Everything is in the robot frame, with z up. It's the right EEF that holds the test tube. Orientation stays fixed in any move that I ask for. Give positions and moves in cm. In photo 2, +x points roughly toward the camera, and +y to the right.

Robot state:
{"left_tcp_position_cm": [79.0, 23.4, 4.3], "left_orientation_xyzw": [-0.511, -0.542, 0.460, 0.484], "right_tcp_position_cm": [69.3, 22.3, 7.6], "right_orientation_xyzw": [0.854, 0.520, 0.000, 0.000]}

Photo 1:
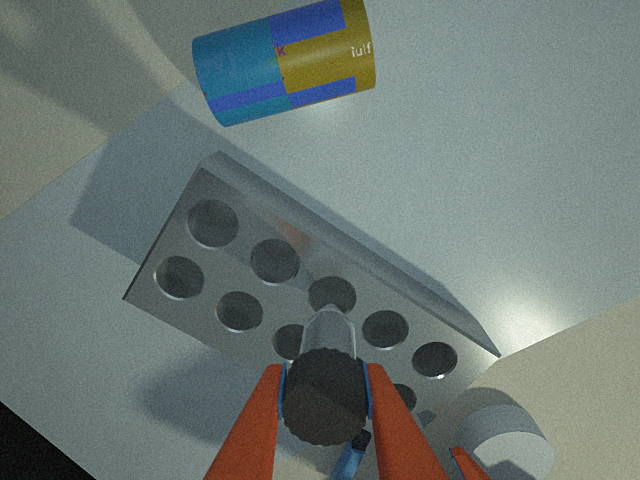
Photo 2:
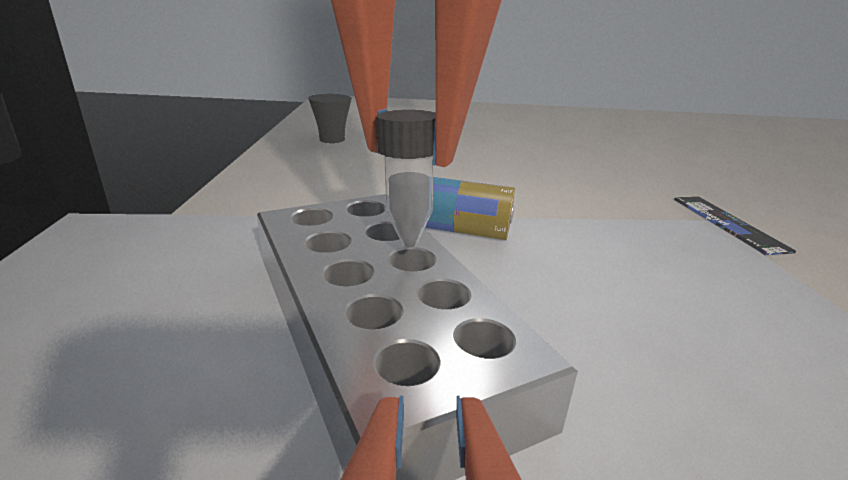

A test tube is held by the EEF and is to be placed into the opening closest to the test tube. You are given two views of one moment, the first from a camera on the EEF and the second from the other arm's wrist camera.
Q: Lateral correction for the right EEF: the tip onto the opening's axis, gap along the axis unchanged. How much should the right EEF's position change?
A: [-0.1, 0.1, 0.0]
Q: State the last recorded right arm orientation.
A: [0.854, 0.520, 0.000, 0.000]
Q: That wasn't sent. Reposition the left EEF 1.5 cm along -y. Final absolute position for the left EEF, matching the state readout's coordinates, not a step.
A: [79.0, 21.9, 4.3]
